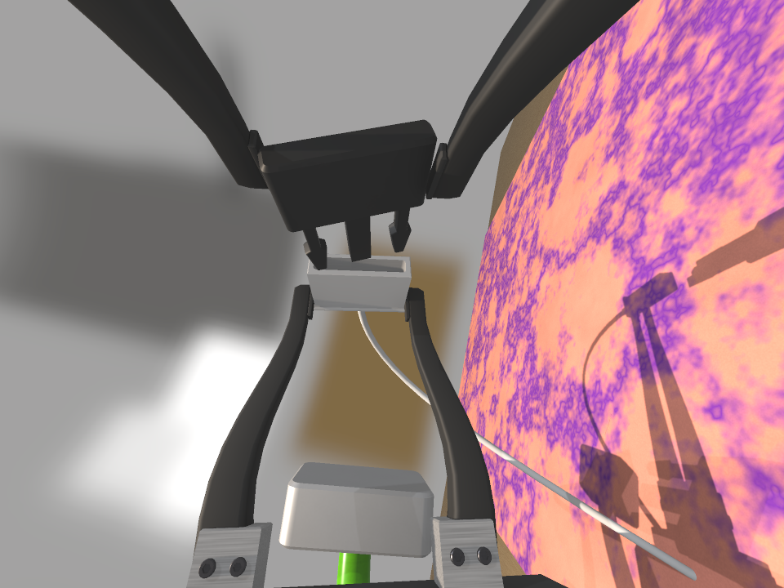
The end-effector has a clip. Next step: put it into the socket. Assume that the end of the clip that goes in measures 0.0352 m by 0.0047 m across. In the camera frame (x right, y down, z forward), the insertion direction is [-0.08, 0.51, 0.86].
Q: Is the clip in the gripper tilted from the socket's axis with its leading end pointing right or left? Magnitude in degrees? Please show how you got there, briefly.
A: Leading end at (360, 255)
30 mm back along its center line: (354, 197)
If it were straight, that would be at (360, 186)
The difference has a component of 5.7 px left
At about 3.71 px/mm, that's 5.7 / 3.71 = 1.5 mm
Its back end leans asin(1.5 / 30) = 3° that way, so its leading end points right
Answer: right, 3°

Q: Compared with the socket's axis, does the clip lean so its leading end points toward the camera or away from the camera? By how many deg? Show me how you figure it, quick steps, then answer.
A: If it were straight, the clip would be seen about 38° from end-on
It's seen about 31° from end-on
Its back end leans 38 - 31 = 7° toward the camera, so its leading end points away from the camera
Answer: away, 7°

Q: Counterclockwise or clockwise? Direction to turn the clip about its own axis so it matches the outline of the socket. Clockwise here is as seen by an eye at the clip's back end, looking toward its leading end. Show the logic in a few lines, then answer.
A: Across its leading end, its midline runs from (316, 265) to (402, 245)
Matched to the socket, that would run from (315, 254) to (404, 255)
So it's rolled about 15° counterclockwise
Answer: clockwise

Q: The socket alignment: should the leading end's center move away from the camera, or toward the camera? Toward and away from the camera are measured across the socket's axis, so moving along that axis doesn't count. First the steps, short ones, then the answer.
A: Leading end at (360, 255), socket at (360, 264)
Gap along the axis ≈ 12.0 mm
Pushed straight in, it lands at (359, 274)
Its miss has a component of 9.6 px toward the camera
Scale that way ≈ 2.07 px/mm
Offset = 9.6 / 2.07 = 4.6 mm
Answer: away

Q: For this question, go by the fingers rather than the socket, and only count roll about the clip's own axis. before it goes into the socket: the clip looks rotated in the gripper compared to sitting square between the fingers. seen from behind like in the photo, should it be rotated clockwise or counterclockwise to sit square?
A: clockwise

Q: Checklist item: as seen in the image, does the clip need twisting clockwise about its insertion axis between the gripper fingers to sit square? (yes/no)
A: Yes
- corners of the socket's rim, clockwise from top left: (314, 256), (405, 260), (406, 272), (312, 269)
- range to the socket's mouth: 12.4 cm
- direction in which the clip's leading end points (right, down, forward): [-0.04, 0.40, 0.92]
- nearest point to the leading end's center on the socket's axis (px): (360, 245)
